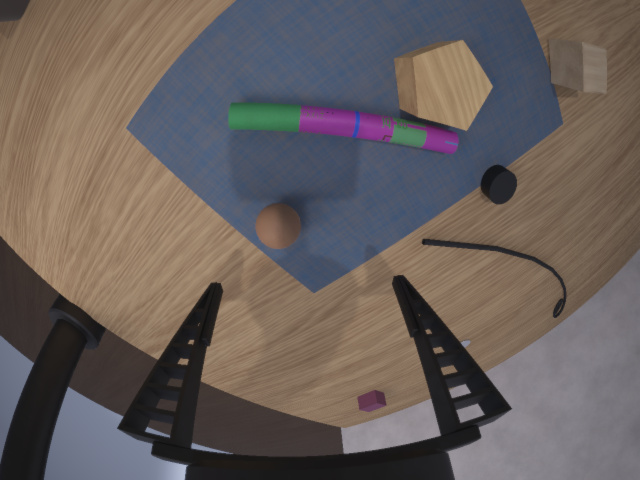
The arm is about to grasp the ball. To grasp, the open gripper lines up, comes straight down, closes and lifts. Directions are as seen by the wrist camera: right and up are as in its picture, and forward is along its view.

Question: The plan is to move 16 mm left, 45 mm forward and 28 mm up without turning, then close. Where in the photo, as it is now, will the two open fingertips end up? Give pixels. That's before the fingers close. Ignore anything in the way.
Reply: (223, 234) and (353, 229)

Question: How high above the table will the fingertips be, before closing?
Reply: 16 mm

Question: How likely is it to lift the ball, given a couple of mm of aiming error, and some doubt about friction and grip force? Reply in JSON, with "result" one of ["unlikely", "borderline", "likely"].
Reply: {"result": "likely"}

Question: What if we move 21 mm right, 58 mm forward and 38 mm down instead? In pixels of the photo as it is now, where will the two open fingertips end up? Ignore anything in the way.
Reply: (278, 323) and (396, 316)

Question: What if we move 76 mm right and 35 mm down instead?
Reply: (367, 352) and (500, 328)
